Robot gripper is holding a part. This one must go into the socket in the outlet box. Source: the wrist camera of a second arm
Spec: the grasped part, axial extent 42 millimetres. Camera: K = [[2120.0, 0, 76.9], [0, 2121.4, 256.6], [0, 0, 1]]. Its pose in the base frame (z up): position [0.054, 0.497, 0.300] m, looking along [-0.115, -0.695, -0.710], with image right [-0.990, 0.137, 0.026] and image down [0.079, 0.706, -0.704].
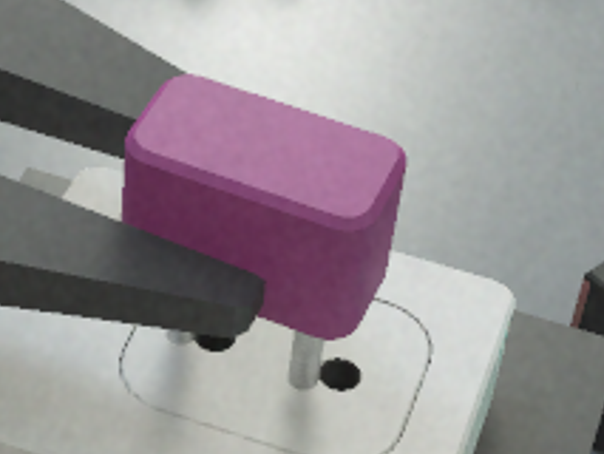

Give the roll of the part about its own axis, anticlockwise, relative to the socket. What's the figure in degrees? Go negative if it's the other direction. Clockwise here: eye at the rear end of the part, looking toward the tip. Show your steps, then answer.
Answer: Across its tip, its midline runs from (167, 331) to (316, 386)
Matched to the socket, that would run from (164, 335) to (318, 382)
So it's rolled about 4° clockwise
Answer: -4

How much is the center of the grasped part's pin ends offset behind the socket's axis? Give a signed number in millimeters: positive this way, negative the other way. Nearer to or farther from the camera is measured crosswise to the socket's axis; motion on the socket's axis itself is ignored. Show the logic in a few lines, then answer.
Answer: Tip at (240, 358), socket at (276, 355)
Gap along the axis ≈ 1.1 mm
Pushed straight in, it lands at (240, 363)
Its miss has a component of 13.5 px toward the viewer
Scale that way ≈ 5.13 px/mm
Offset = 13.5 / 5.13 = 2.6 mm
Answer: -2.6

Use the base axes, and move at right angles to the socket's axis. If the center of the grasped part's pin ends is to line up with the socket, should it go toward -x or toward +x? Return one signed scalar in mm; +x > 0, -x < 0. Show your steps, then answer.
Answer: Move to the right ≈ 5.0 mm, along [-0.96, 0.29, 0.00]
Move away from the viewer ≈ 2.6 mm, along [-0.29, -0.96, 0.00]
x: 5.0 × -0.96 + 2.6 × -0.29 = -5.6 mm
Answer: -5.6

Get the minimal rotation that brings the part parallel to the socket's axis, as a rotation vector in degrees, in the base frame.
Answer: [0, 0, 0]

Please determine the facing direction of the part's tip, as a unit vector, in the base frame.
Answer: [0.00, 0.00, -1.00]

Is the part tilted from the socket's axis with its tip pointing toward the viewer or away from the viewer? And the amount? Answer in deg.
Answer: 0°

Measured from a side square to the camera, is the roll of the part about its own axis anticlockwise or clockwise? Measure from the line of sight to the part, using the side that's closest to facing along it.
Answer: Clockwise

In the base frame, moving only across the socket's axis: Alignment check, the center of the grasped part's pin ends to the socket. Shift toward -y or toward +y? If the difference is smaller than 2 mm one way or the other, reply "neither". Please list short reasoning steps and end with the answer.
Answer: Move to the right ≈ 5.0 mm, along [-0.96, 0.29, 0.00]
Move away from the viewer ≈ 2.6 mm, along [-0.29, -0.96, 0.00]
y: 5.0 × 0.29 + 2.6 × -0.96 = -1.0 mm
Answer: neither

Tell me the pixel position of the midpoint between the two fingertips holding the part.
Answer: (291, 247)

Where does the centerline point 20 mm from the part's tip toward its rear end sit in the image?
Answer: (252, 260)

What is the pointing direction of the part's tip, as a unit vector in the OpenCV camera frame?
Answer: [-0.03, 0.70, 0.71]

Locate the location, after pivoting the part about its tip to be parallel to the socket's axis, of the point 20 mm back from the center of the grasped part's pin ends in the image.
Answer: (252, 260)

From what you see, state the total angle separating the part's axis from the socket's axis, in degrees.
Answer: 0
